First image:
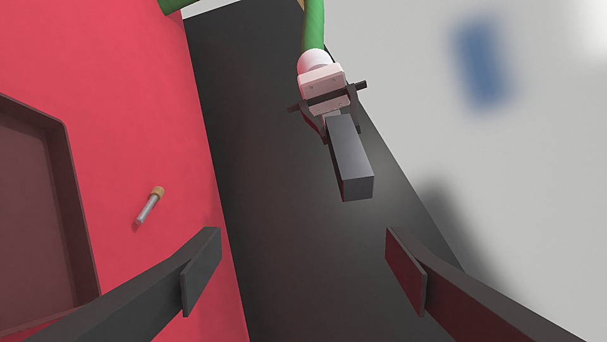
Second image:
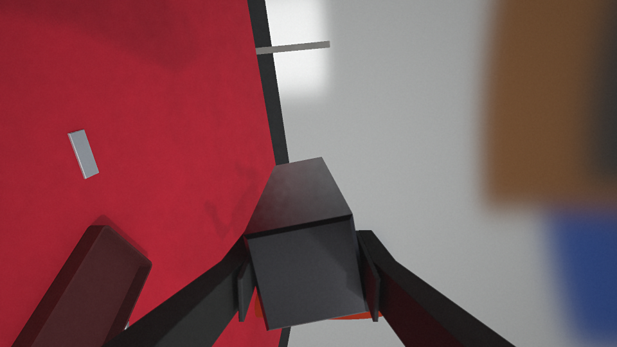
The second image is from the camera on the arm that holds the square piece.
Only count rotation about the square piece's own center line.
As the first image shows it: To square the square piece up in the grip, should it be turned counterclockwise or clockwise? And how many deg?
11 degrees counterclockwise

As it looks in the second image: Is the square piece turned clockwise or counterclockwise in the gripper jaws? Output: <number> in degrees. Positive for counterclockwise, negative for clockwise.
11

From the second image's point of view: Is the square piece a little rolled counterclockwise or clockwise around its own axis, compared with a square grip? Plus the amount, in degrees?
11 degrees counterclockwise

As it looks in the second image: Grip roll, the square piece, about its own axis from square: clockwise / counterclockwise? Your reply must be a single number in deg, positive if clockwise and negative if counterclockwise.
-11
